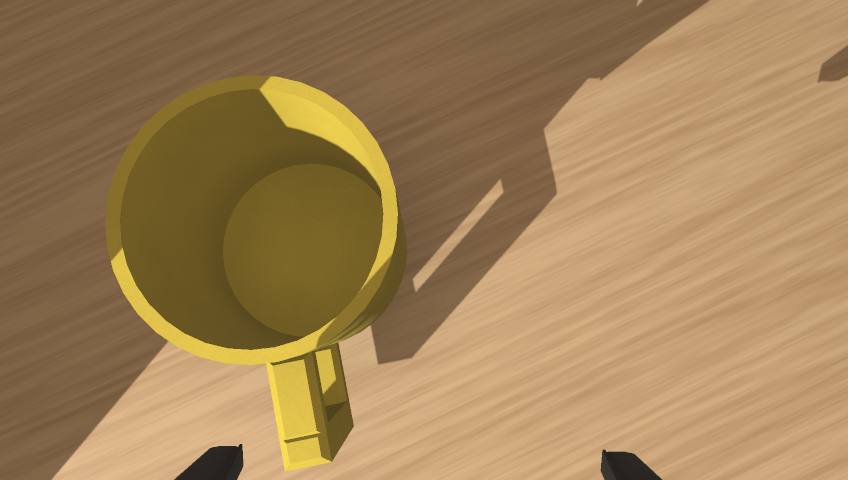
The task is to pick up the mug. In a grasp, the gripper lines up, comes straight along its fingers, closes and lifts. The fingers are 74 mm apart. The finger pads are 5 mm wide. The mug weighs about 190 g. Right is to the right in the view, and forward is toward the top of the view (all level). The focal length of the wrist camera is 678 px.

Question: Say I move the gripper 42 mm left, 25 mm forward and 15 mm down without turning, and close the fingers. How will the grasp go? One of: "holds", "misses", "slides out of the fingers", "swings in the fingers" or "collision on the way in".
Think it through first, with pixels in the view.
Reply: Open fingertips: (80, 329) and (399, 334)
Their height above the table: 91 mm
Way in: clear.
Between the pads: nothing. They close 2 mm short of it.
Answer: misses

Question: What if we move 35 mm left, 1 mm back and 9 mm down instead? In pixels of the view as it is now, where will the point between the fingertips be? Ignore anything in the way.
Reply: (263, 452)

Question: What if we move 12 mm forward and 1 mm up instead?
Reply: (422, 397)

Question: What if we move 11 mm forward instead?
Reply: (422, 401)
